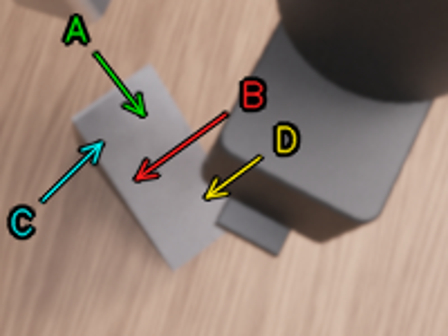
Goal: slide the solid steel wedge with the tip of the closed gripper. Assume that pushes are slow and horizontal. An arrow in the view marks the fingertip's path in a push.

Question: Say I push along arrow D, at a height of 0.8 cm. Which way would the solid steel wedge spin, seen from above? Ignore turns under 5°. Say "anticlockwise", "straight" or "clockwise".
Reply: clockwise

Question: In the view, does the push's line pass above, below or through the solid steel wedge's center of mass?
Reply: Below it

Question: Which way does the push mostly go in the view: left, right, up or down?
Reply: left

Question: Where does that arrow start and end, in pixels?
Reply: From (260, 157) to (207, 196)
